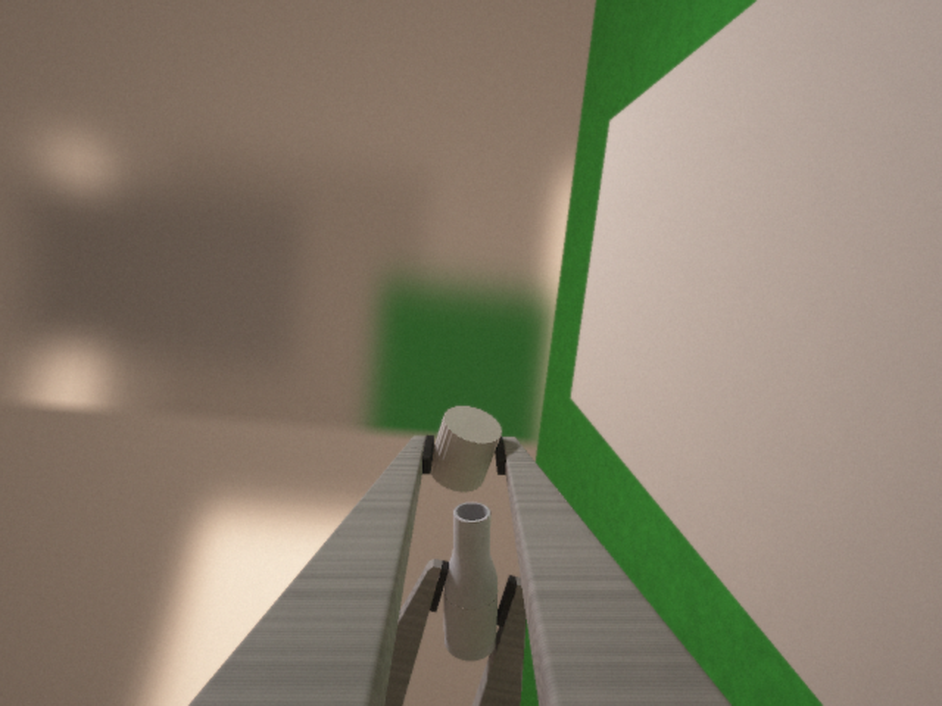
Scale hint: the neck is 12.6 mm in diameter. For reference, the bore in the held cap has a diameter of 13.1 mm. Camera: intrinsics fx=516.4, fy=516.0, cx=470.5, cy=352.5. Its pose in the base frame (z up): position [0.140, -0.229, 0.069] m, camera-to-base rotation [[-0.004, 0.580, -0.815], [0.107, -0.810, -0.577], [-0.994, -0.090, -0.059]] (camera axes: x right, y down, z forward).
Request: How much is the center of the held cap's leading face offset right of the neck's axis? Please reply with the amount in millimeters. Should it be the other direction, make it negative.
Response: -5.3

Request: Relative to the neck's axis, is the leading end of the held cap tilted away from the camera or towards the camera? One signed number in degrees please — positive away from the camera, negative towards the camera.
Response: 13

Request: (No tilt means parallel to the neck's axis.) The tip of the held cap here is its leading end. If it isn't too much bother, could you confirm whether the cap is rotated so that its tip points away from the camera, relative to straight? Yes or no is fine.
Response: Yes

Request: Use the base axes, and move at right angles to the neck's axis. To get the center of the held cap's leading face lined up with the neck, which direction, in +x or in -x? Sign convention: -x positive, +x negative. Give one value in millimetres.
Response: -0.1

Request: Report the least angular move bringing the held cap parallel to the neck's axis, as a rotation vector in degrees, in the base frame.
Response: [14, 4, 13]

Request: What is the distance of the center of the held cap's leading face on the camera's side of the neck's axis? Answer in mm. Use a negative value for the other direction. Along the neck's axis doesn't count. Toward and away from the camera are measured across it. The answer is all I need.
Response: -0.1

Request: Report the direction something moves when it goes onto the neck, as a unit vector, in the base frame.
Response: [0.35, -0.93, -0.09]

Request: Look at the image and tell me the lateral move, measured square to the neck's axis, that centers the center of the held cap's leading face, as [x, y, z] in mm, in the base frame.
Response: [0.1, 0.5, -5.3]

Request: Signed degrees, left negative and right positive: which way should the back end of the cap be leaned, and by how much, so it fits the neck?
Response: -15°

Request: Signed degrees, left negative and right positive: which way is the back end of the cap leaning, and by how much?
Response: +15°
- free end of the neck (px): [472, 511]
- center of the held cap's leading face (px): [456, 471]
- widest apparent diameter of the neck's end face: 37 px
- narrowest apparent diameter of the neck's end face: 21 px
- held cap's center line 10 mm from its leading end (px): [464, 447]
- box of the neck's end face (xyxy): [453, 501, 490, 522]
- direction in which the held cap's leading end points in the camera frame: [-0.27, 0.85, 0.45]
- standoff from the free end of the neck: 14.8 mm
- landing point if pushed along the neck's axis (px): [456, 511]
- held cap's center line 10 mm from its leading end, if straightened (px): [456, 443]
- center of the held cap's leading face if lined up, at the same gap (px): [472, 471]
